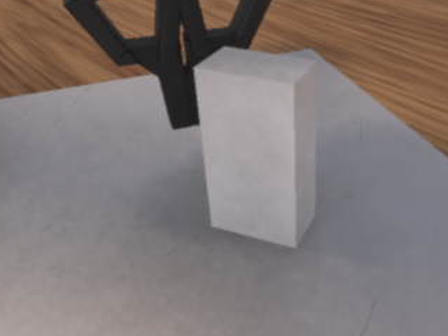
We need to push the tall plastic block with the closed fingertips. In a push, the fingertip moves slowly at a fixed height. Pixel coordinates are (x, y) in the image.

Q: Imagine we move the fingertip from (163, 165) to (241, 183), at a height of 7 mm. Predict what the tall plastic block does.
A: It slides, and turns clockwise by about 30° (seen from above).
